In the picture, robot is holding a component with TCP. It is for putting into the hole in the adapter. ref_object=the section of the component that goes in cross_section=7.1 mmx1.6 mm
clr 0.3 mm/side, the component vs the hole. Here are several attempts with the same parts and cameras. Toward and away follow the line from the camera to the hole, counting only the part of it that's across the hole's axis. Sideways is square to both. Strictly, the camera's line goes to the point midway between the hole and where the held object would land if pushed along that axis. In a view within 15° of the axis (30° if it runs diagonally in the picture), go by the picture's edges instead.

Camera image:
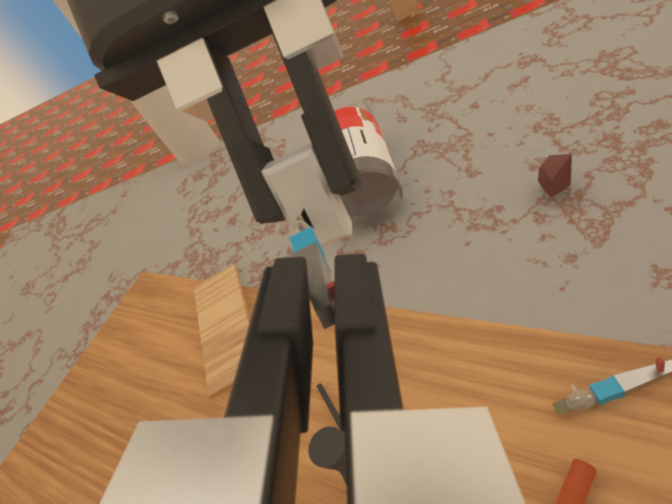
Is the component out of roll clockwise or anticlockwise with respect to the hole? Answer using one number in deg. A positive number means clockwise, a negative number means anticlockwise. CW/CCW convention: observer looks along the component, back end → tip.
0.9

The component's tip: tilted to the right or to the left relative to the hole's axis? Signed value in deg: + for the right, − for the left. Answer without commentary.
-9.2

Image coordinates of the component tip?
[300, 224]

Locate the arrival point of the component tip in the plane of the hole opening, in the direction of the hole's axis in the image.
[301, 223]

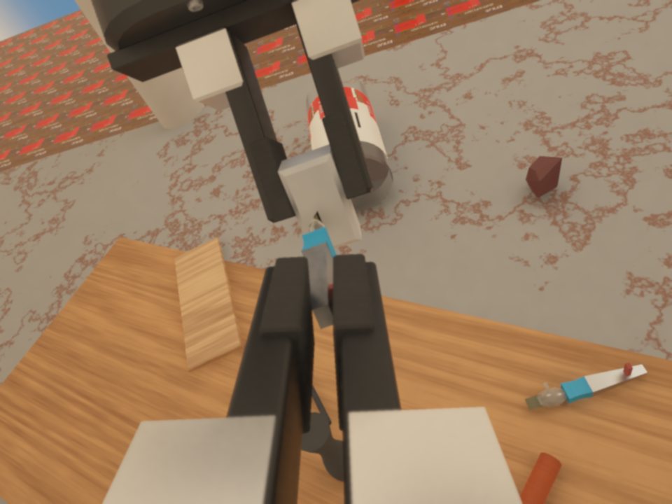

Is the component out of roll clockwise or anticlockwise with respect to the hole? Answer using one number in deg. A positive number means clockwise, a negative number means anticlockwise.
-0.4

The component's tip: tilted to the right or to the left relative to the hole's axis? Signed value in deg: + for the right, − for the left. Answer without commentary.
-2.3

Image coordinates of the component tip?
[318, 223]

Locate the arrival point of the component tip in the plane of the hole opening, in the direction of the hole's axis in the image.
[318, 221]

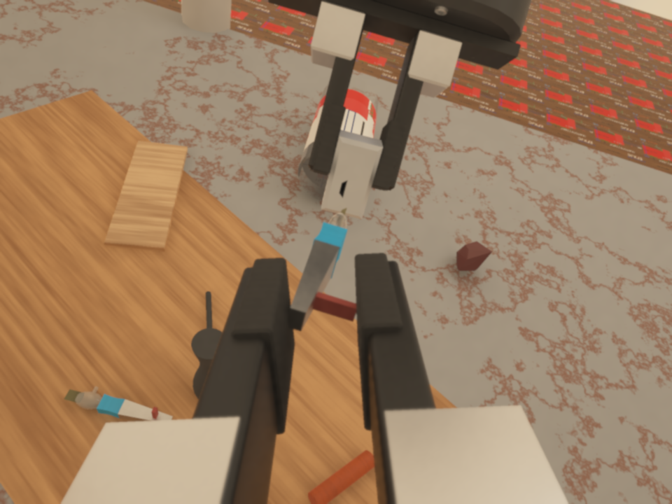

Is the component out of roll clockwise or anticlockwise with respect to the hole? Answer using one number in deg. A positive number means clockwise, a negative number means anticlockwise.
0.4

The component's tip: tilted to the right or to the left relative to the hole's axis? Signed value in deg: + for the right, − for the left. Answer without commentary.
7.5

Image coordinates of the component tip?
[342, 215]

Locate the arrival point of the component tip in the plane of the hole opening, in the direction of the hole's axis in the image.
[344, 177]

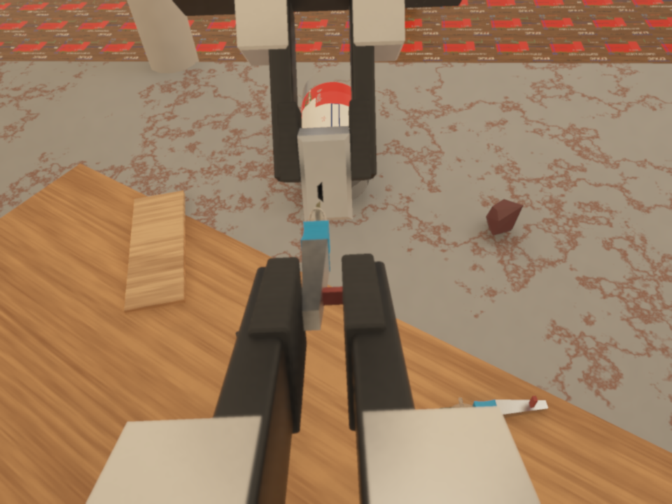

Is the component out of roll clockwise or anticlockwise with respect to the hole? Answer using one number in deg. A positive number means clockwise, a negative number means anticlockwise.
0.0

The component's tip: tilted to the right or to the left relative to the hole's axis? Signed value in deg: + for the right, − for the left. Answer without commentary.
-0.2

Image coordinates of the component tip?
[318, 210]

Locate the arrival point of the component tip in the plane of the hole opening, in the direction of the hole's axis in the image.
[320, 192]

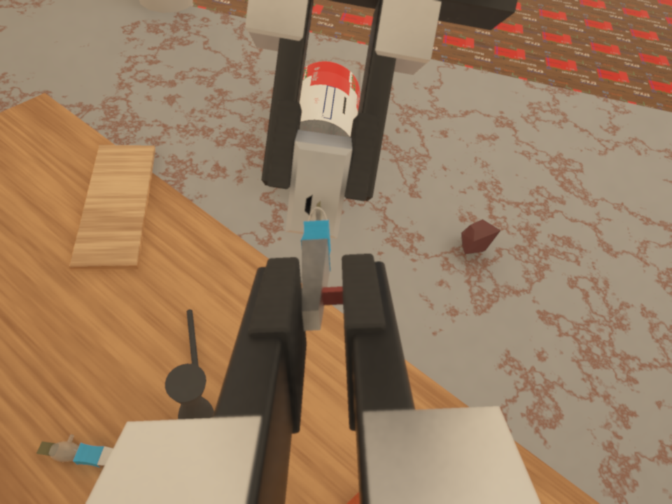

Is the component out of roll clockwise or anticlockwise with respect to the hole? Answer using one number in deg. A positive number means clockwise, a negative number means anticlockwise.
-11.7

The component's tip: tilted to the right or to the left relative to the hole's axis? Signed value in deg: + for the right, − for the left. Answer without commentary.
-0.1

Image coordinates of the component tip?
[319, 209]

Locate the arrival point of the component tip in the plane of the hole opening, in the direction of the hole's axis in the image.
[319, 208]

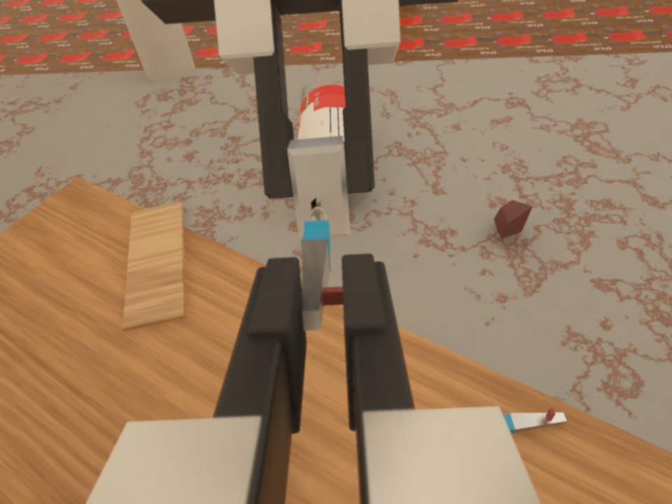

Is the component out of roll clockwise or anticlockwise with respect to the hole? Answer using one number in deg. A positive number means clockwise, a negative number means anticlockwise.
2.1

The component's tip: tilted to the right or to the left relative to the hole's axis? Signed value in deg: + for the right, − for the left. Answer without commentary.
0.0

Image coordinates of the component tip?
[319, 209]

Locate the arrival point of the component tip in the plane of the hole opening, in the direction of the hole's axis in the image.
[319, 206]

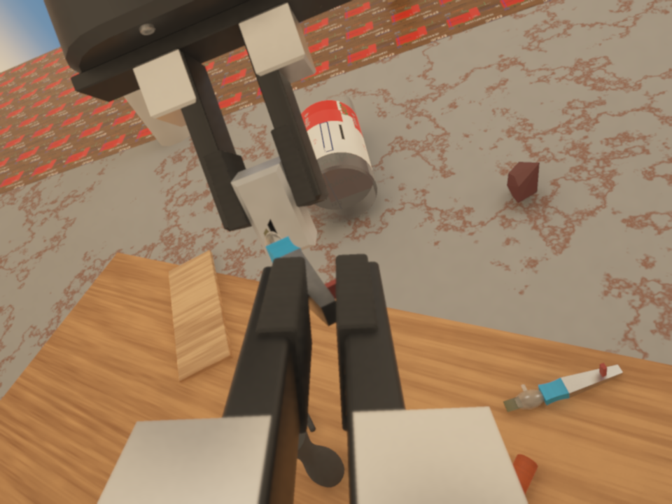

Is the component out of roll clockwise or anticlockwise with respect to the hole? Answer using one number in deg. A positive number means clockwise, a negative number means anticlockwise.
2.7

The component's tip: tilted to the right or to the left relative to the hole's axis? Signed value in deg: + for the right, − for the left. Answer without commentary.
-15.7

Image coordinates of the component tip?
[267, 237]

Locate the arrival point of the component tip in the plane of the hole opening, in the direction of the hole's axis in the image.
[271, 225]

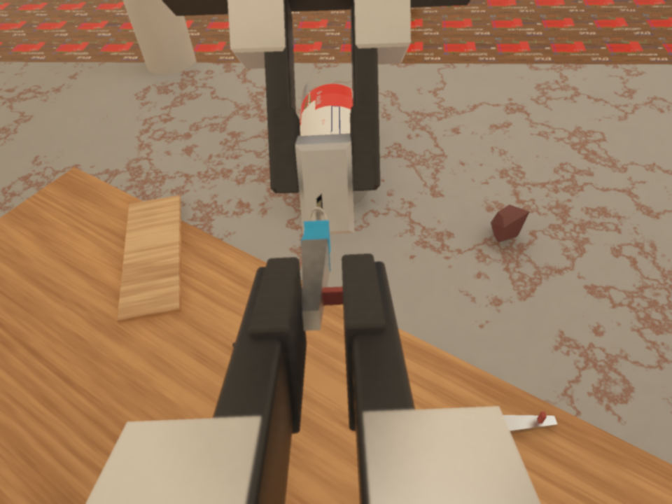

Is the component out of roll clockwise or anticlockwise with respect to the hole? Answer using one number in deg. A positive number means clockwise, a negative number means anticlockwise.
0.0

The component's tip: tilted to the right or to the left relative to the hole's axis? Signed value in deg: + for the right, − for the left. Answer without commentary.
0.0

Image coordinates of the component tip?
[319, 209]

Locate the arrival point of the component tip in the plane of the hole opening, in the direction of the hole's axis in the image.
[319, 204]
